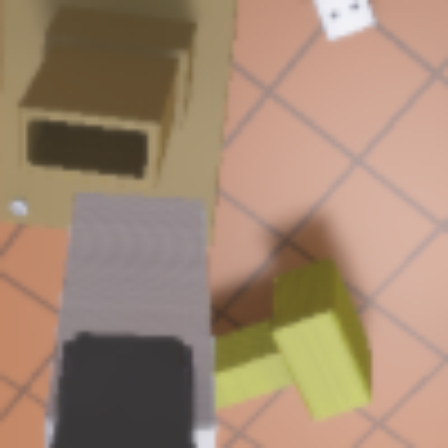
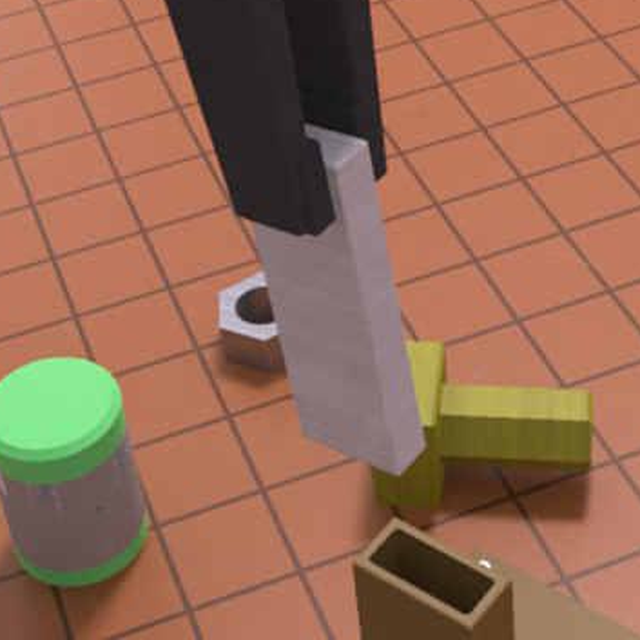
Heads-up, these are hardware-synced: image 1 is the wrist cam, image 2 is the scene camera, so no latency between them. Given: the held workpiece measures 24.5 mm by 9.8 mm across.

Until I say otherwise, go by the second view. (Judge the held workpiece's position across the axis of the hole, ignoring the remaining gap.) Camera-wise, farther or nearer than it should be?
Farther
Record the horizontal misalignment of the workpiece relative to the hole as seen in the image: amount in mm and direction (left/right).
11.1 mm left
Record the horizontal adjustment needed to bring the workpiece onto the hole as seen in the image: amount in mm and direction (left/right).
11.1 mm right
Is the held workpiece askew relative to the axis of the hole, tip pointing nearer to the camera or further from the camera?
Nearer
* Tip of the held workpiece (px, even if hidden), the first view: [138, 217]
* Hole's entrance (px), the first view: [87, 148]
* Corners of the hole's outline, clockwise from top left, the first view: [28, 117], [149, 132], [145, 179], [27, 164]
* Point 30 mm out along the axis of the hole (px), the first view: [62, 210]
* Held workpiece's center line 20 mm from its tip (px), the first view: [136, 268]
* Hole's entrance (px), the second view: [431, 570]
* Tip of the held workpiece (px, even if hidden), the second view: [364, 443]
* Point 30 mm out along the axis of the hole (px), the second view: [423, 470]
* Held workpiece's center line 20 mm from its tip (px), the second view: [347, 367]
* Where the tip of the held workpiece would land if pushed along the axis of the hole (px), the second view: [374, 539]
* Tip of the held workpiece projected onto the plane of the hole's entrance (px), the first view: [156, 156]
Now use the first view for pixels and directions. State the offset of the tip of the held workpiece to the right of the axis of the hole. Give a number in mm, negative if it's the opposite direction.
14.1
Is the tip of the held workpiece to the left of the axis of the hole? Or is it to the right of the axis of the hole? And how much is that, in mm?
14.1 mm right
